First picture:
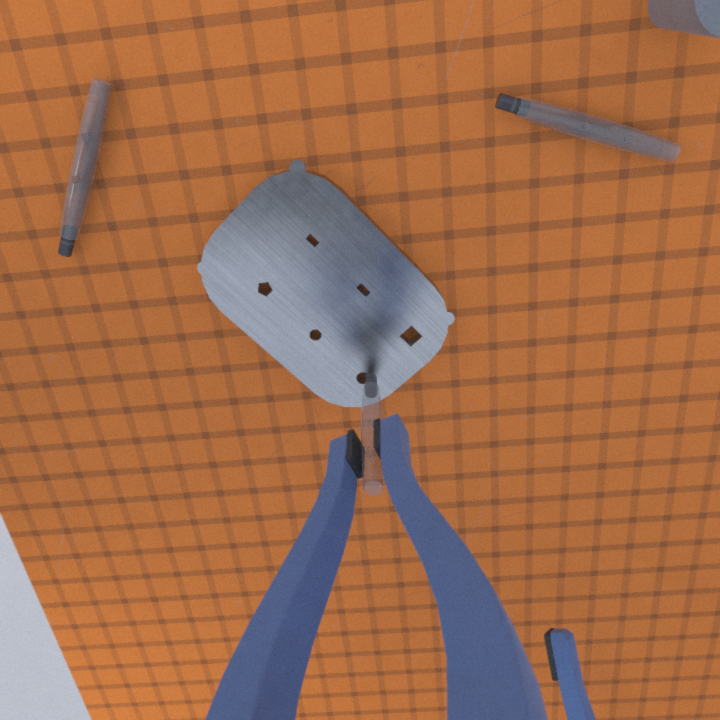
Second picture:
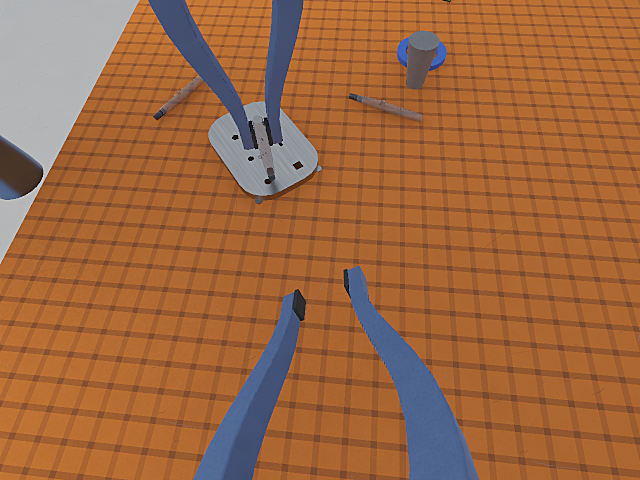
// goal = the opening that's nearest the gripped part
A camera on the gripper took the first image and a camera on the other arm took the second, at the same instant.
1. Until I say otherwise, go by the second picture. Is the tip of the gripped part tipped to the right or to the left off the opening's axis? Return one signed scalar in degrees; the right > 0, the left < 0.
0.9
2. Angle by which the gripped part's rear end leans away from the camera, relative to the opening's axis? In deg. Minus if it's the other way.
-4.7
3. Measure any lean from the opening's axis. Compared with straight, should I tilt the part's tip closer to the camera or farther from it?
Closer to the camera.
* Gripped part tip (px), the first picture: (370, 378)
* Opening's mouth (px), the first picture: (362, 378)
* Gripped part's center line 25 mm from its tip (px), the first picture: (371, 420)
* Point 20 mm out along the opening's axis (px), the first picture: (361, 406)
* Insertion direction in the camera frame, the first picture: [0.03, -0.43, 0.90]
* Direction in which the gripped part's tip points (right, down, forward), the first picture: [0.00, -0.50, 0.87]
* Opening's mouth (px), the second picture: (267, 181)
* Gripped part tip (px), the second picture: (272, 178)
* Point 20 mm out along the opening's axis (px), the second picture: (263, 161)
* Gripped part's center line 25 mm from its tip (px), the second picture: (266, 155)
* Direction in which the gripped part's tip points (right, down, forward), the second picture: [0.03, 0.40, 0.91]
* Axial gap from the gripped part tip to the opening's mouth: 2.4 mm
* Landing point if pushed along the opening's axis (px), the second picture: (272, 180)
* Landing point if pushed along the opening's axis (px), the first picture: (370, 375)
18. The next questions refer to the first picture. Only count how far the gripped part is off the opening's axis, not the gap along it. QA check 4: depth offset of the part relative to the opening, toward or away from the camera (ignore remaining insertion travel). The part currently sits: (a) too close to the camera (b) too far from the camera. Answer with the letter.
a
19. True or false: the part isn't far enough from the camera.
True
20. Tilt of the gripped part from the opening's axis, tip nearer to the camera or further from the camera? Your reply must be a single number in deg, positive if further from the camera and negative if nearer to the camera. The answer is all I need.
-4.6
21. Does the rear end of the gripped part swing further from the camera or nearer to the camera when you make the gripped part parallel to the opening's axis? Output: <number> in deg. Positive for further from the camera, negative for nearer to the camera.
-4.6
